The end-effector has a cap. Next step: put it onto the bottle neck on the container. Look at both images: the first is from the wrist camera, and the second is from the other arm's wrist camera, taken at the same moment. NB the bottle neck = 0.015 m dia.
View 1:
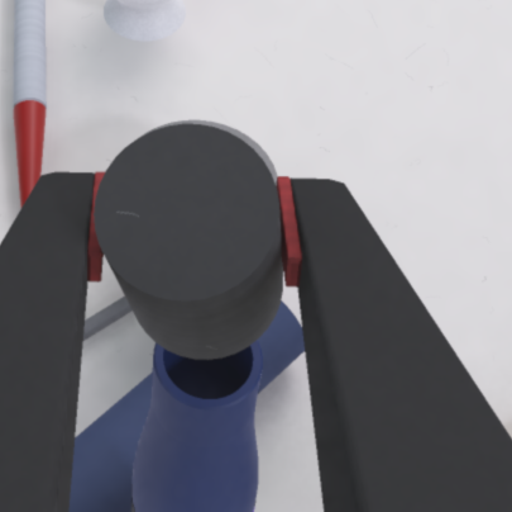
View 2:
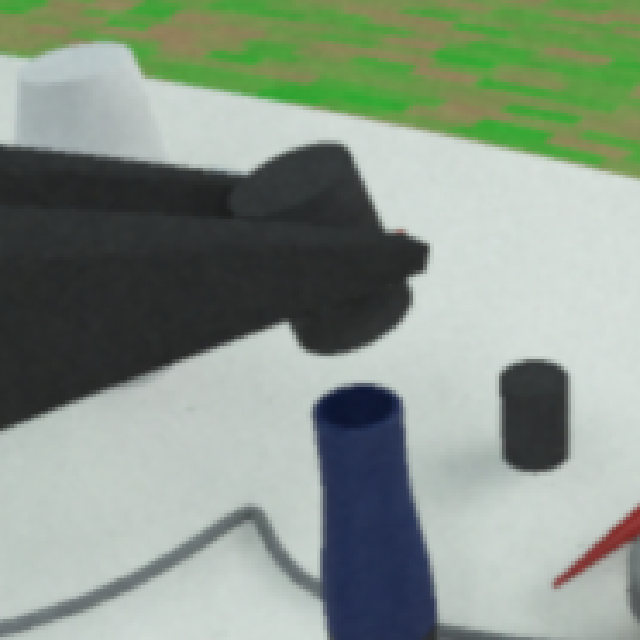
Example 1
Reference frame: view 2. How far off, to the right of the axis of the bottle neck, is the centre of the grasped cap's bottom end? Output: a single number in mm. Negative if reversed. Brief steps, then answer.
Bottom at (355, 316), bottle neck at (357, 406)
Gap along the axis ≈ 15.4 mm
Pushed straight on, it lands at (363, 398)
Its miss has a component of 7.5 px to the right
Scale that way ≈ 6.14 px/mm
Offset = 7.5 / 6.14 = 1.2 mm
Answer: 1.2
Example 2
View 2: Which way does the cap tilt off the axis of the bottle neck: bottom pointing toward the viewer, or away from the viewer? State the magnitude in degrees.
away, 3°
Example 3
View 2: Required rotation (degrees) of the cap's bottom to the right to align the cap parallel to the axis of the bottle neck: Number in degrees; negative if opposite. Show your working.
Bottom at (355, 316)
20 mm back along its center line: (306, 214)
If it were straight, that would be at (343, 202)
The difference has a component of 38.5 px to the left
At about 6.66 px/mm, that's 38.5 / 6.66 = 5.8 mm
Its rear end leans asin(5.8 / 20) = 17° that way, so its bottom points to the right
Answer: -17
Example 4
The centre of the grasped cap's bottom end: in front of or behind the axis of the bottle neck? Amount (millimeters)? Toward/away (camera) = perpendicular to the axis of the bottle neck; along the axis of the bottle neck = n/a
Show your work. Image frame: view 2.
View 2: bottom at (355, 316), bottle neck at (357, 406)
View 1: bottom at (205, 281), bottle neck at (208, 356)
Let g be the gap along the axis, d the offset away from view 2's camera, and s the offset to the right in view 2
s ≈ 1.2 mm
In view 2 it looks 14.2 mm out along the axis: 0.84 g + 0.54 d = 14.2
In view 1 it looks -1.4 mm across the axis (right is positive): -0.88 d + 0.47 s = -1.4
Solving: g = 15.5 mm, d = 2.2 mm
Answer: behind, 2.2 mm
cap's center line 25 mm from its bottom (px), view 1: (187, 214)
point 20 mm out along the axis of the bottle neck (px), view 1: (216, 277)
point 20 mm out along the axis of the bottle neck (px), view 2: (345, 299)
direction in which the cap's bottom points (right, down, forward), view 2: [0.31, 0.68, 0.66]
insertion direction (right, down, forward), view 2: [0.04, 0.78, 0.63]
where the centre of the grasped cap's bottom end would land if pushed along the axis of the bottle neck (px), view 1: (199, 341)
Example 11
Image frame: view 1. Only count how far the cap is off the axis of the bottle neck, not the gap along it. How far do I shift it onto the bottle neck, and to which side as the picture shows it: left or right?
1.4 mm to the right
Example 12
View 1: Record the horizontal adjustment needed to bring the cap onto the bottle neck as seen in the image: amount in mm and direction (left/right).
1.4 mm right
